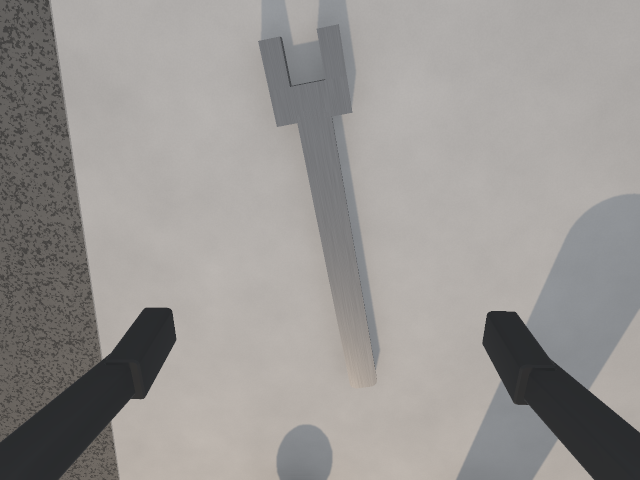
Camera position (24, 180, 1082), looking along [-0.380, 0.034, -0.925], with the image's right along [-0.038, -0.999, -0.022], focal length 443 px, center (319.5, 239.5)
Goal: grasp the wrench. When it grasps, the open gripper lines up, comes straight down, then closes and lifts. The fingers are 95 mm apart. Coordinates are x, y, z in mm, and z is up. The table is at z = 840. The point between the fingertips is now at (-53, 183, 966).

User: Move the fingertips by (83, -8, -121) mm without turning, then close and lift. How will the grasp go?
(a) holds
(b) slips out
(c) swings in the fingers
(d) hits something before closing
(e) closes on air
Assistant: c

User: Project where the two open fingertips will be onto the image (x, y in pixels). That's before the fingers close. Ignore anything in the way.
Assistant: (243, 43) and (437, 43)

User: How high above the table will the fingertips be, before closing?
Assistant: 5 mm

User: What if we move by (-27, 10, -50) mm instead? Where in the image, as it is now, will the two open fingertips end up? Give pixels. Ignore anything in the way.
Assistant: (199, 314) and (417, 316)

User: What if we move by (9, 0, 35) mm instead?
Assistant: (118, 379) and (538, 385)

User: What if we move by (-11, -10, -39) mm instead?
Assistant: (236, 293) and (475, 295)
